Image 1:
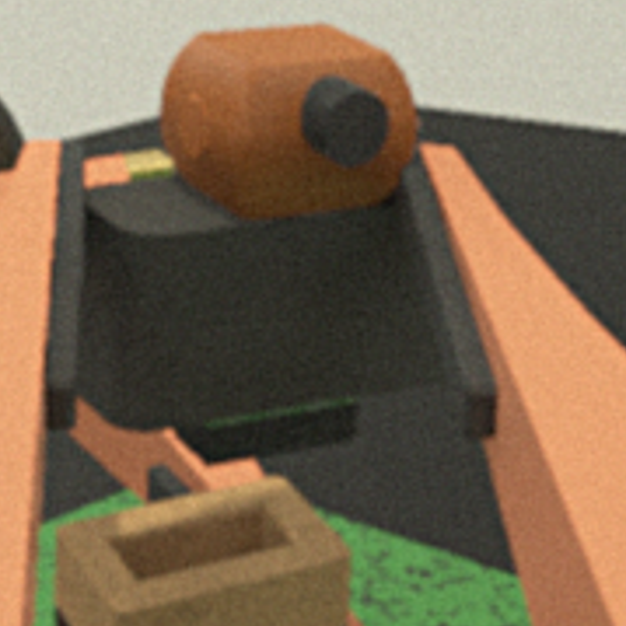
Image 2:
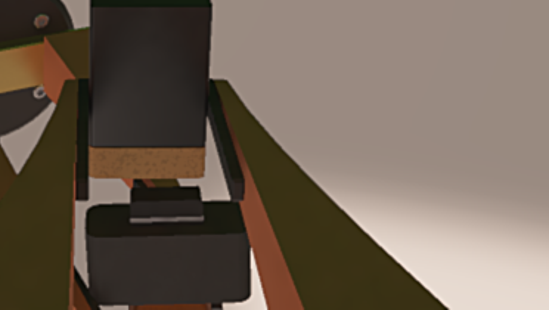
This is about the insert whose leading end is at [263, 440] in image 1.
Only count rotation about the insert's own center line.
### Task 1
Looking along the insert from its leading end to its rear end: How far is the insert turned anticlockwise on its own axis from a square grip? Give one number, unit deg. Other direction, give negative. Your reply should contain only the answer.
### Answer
-27
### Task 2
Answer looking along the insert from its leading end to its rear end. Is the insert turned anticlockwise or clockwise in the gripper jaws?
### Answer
Clockwise
